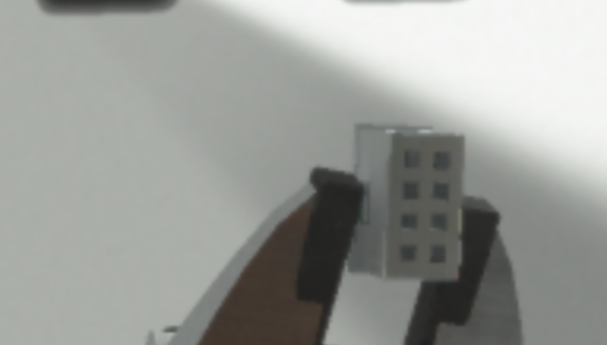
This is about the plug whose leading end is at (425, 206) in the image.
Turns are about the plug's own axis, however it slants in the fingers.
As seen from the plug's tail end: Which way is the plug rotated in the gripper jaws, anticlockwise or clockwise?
clockwise
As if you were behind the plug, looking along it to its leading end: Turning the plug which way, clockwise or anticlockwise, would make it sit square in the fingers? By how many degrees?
8.7° anticlockwise
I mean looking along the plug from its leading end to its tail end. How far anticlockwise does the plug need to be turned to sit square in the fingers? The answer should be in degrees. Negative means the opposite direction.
-8.7
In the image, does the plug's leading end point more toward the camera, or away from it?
toward
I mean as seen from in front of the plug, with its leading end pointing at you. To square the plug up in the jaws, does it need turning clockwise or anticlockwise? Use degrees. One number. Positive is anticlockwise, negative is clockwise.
-8.7
